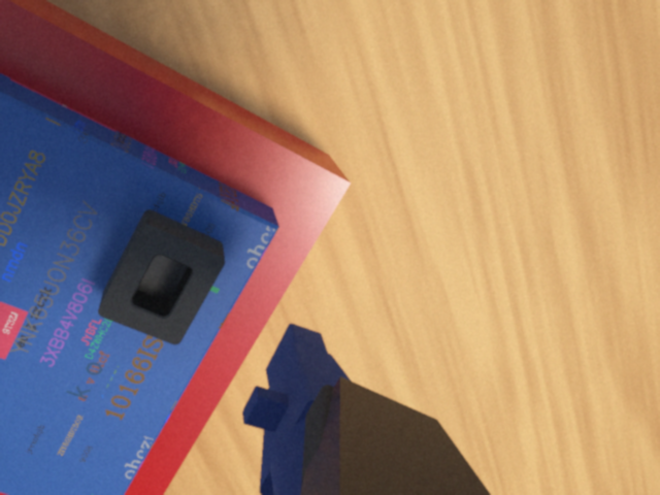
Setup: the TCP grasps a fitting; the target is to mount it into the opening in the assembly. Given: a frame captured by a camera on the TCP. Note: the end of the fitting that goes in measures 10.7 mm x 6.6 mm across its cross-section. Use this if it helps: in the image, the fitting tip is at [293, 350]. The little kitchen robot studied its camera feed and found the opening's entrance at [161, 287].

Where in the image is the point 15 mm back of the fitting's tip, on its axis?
[306, 400]
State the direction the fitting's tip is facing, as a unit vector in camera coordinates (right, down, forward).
[-0.19, -0.38, 0.90]
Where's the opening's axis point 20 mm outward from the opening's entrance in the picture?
[157, 337]
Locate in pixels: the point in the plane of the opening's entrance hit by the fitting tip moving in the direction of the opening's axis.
[279, 299]
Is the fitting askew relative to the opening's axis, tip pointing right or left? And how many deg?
0°
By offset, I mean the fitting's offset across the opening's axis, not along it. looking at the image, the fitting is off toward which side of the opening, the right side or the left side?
the right side
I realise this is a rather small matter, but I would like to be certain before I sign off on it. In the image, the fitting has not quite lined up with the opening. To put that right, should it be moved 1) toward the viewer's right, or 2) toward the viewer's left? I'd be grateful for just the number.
2
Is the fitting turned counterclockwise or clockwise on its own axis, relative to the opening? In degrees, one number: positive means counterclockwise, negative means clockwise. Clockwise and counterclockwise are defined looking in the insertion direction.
4
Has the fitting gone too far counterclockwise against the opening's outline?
Yes
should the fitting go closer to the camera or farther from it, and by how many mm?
closer to the camera, 5.7 mm
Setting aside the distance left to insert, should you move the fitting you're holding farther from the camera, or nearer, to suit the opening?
Nearer
